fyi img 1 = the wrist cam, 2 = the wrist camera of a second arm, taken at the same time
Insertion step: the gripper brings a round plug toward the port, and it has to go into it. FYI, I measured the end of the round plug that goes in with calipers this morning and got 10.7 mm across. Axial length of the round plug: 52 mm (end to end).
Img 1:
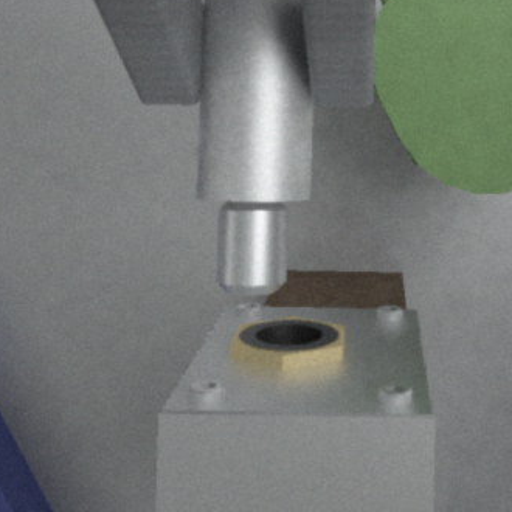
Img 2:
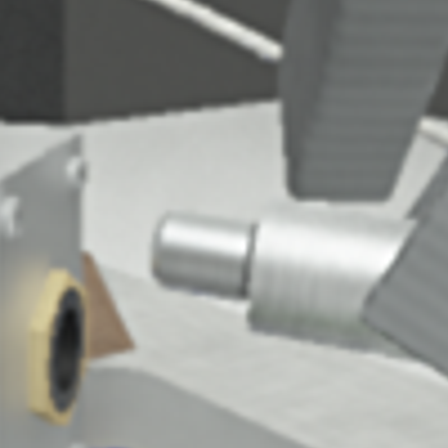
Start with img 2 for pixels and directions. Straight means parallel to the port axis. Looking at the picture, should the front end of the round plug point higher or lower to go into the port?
lower
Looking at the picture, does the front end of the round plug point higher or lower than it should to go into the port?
higher
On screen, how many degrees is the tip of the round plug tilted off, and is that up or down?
6°, up
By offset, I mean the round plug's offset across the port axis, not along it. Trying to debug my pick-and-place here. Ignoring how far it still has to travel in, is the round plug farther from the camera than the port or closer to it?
Farther
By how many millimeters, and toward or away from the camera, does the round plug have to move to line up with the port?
1 mm toward the camera.
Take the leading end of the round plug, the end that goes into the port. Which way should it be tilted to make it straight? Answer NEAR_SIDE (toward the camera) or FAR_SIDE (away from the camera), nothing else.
FAR_SIDE
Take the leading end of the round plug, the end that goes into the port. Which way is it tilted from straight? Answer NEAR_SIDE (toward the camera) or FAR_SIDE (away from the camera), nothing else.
NEAR_SIDE
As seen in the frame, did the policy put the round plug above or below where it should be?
Above
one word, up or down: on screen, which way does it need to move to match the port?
down
